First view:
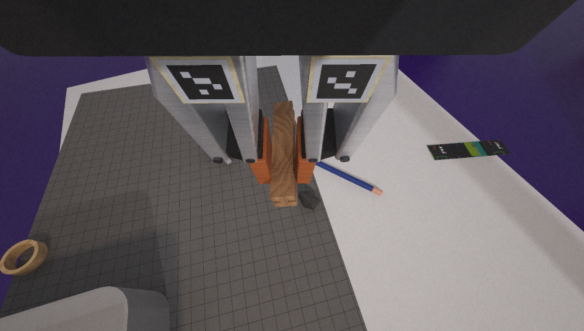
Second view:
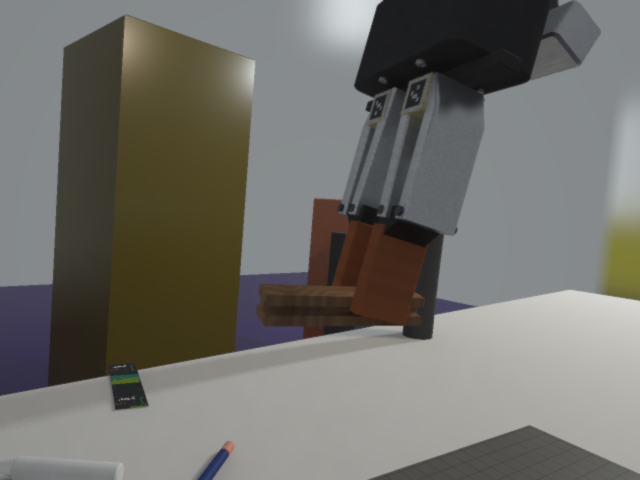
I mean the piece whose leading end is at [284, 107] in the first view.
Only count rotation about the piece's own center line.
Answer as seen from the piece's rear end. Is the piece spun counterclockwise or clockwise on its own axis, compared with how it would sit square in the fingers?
counterclockwise

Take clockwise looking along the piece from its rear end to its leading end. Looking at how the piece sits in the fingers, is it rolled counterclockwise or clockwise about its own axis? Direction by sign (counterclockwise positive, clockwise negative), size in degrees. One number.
9

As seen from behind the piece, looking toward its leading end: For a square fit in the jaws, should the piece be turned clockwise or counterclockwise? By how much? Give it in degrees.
9 degrees clockwise
